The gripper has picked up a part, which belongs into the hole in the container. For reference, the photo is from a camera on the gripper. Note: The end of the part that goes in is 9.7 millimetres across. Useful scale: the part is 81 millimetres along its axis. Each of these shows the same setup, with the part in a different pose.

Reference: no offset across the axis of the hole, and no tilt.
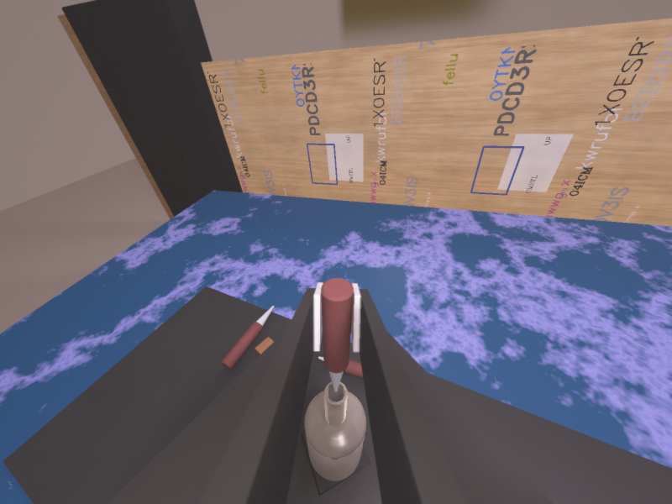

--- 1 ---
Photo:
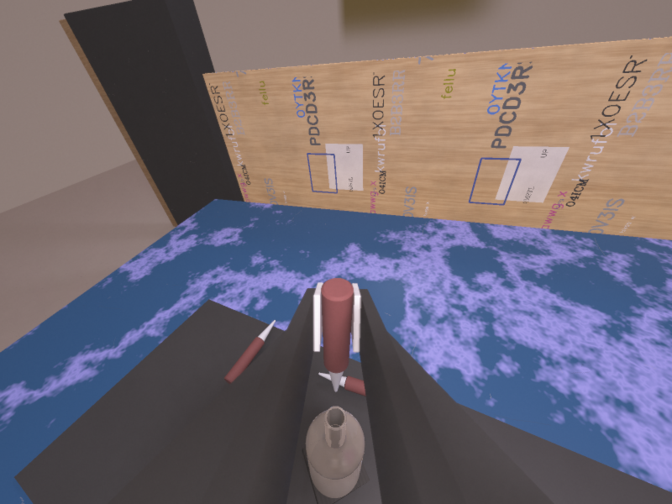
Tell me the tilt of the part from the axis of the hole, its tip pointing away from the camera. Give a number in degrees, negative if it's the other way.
0.0
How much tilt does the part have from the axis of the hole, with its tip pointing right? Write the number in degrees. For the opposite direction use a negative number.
0.0

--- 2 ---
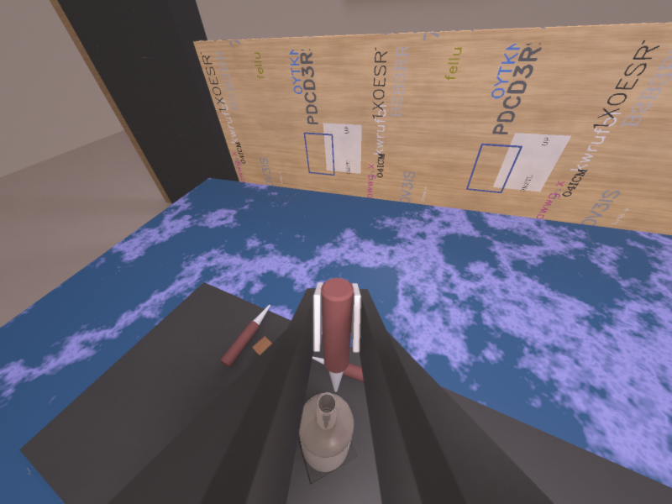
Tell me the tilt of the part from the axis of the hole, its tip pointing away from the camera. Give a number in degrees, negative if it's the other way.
-4.4
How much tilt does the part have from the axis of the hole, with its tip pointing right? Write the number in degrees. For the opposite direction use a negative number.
+1.9

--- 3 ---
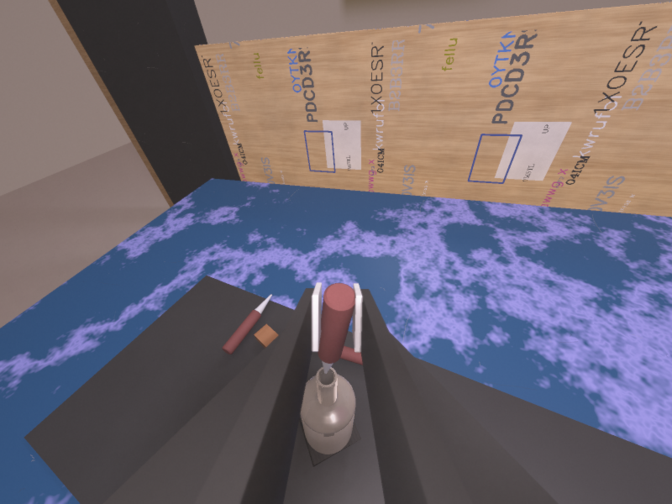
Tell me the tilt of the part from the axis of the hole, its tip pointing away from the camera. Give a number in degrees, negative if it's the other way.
+6.5
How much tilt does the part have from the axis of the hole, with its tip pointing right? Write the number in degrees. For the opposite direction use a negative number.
-4.7

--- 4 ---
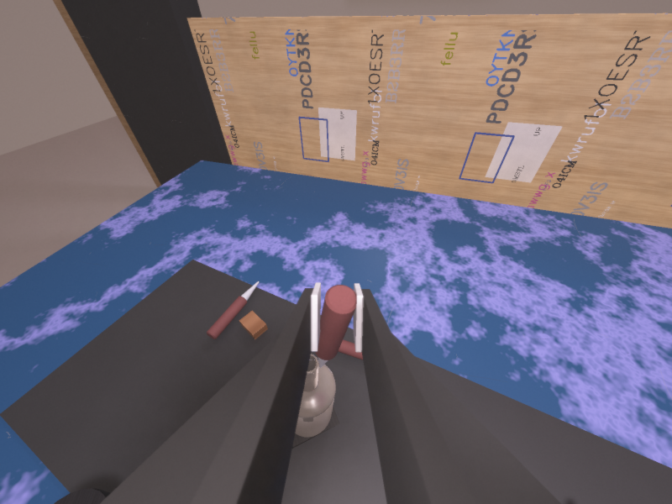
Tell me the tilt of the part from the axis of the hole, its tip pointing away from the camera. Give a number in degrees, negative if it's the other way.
+7.1
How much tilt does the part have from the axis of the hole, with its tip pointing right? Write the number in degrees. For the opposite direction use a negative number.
-4.1

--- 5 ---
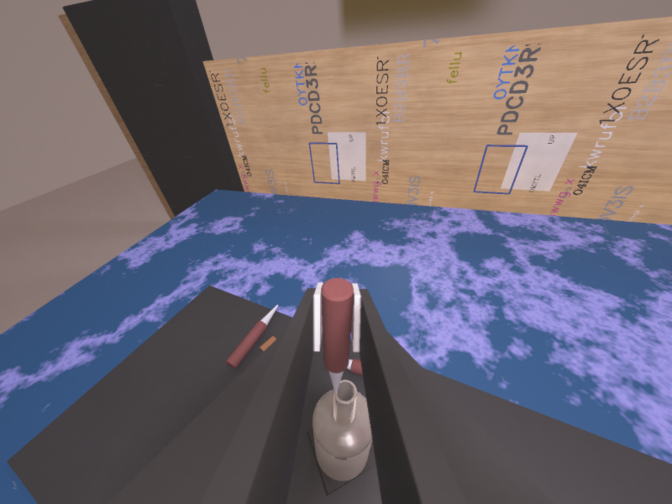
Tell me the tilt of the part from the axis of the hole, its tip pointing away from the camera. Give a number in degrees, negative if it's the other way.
0.0
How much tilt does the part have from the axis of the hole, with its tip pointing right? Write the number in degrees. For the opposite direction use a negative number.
0.0

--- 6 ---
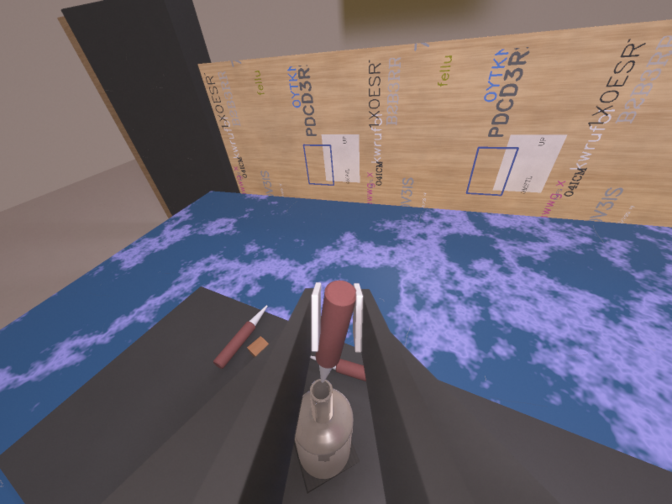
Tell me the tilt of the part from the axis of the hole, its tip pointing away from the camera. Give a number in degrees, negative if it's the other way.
+5.4
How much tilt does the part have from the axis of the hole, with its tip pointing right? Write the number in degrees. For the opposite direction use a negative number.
-6.1
